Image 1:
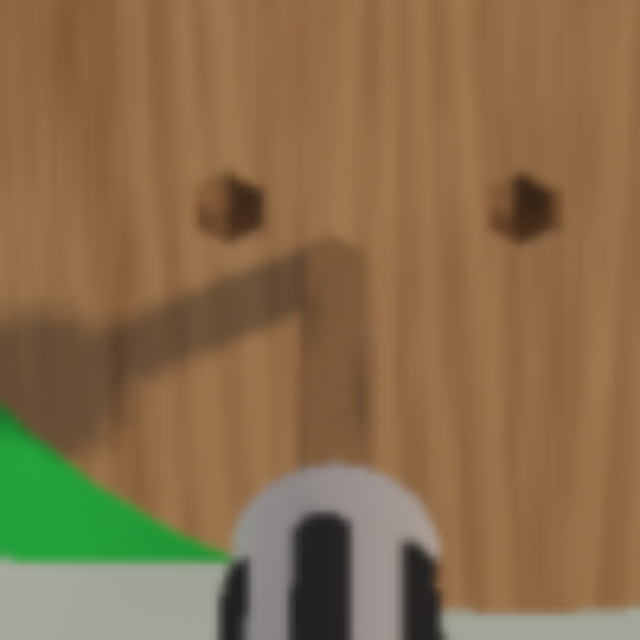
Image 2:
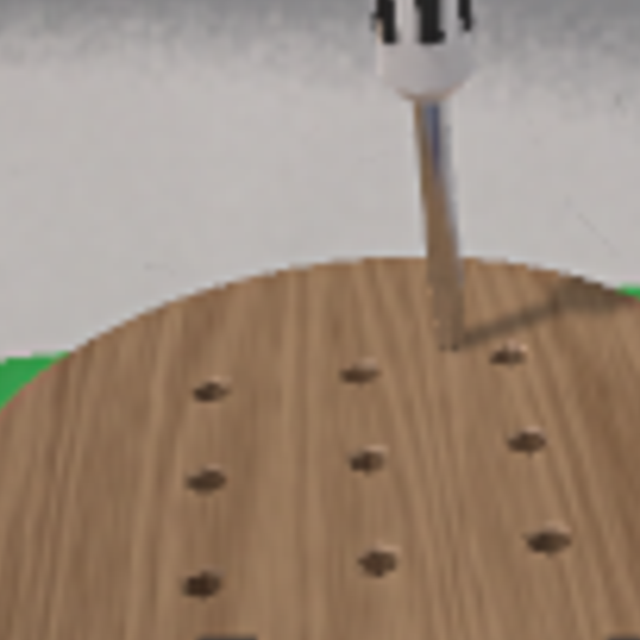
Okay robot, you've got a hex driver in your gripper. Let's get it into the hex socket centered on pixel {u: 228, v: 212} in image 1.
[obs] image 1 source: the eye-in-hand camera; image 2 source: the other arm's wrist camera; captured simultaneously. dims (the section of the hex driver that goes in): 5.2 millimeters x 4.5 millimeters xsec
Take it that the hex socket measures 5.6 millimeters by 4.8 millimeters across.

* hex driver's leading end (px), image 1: [336, 266]
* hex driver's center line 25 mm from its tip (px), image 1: [335, 423]
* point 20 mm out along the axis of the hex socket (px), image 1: [219, 321]
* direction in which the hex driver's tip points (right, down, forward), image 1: [-0.01, -0.30, 0.95]
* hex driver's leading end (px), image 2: [451, 344]
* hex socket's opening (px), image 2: [509, 354]
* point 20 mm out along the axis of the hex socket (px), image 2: [499, 232]
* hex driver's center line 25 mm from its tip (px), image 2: [437, 189]
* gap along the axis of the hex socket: 0.2 mm
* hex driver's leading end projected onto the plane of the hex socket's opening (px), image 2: [451, 345]
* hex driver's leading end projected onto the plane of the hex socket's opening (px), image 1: [336, 265]
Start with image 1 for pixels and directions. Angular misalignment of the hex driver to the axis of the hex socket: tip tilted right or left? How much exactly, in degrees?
0°
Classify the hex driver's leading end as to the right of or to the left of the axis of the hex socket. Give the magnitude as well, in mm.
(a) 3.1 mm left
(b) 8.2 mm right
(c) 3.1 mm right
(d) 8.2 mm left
b
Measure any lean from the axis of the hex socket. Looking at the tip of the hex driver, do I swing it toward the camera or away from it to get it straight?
Away
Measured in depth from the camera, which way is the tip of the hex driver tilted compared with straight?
Toward the camera
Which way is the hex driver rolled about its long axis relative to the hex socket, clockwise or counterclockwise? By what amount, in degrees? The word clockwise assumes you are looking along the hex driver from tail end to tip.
0°
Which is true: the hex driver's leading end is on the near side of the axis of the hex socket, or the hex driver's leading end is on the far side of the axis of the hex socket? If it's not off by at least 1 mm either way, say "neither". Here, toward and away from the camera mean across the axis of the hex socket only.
far side
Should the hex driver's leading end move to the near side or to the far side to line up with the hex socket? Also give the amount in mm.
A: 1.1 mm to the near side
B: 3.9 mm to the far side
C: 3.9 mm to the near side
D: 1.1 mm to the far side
C
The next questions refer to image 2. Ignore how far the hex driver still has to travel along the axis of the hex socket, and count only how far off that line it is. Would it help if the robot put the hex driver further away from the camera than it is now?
No
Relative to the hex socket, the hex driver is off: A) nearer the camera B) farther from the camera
B
